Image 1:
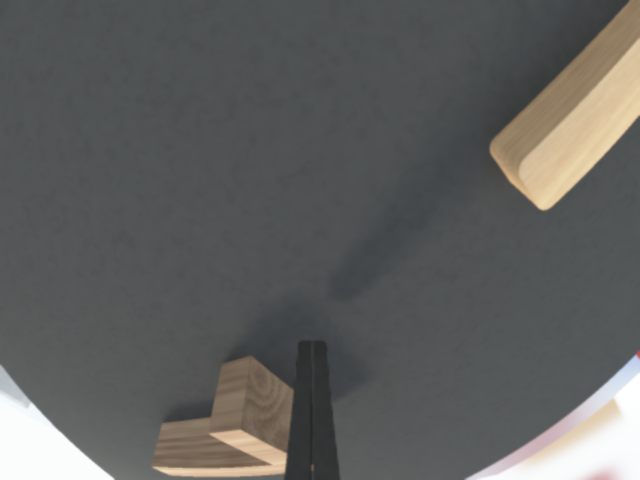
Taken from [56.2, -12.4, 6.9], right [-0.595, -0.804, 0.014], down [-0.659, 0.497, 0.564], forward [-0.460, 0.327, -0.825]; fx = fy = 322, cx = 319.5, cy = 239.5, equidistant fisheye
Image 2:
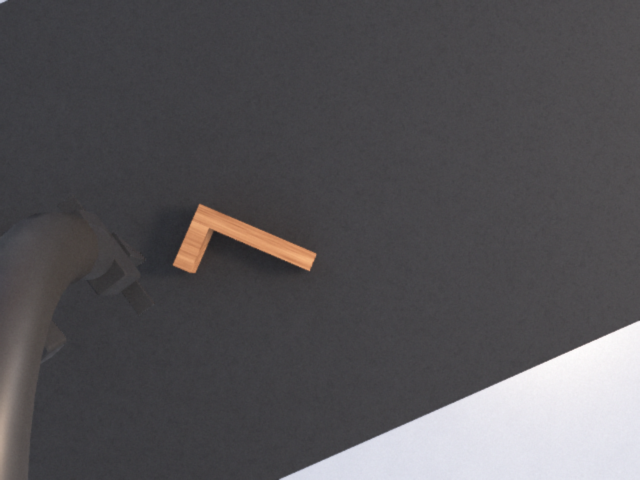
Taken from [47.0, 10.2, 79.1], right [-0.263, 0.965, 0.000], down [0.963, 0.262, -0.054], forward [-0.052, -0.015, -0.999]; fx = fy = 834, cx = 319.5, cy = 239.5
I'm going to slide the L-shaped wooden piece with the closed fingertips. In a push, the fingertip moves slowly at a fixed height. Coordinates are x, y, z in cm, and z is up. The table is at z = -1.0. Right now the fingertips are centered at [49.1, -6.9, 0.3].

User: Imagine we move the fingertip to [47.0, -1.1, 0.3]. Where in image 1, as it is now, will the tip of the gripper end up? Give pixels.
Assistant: [240, 408]

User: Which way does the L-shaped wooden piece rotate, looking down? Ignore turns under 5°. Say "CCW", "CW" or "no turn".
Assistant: CCW

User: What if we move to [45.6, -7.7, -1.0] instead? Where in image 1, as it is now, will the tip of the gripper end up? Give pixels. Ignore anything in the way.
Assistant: [377, 355]

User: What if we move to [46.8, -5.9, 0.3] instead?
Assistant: [328, 382]
